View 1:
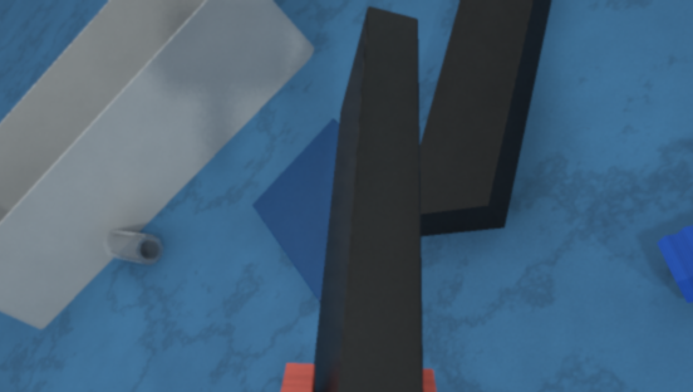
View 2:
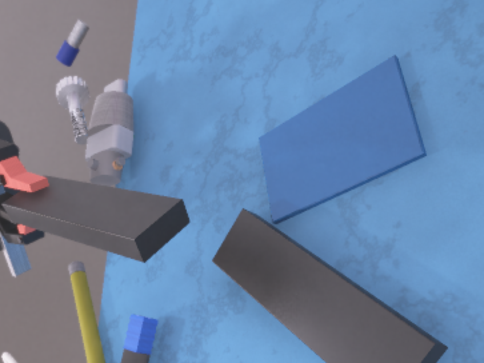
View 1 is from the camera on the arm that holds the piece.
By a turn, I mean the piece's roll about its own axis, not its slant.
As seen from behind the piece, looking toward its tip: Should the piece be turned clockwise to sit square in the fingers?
No
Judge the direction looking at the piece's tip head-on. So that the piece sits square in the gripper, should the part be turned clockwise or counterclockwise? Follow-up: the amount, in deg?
Clockwise, 11.3°
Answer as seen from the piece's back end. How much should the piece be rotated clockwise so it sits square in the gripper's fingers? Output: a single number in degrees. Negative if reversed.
-11.3
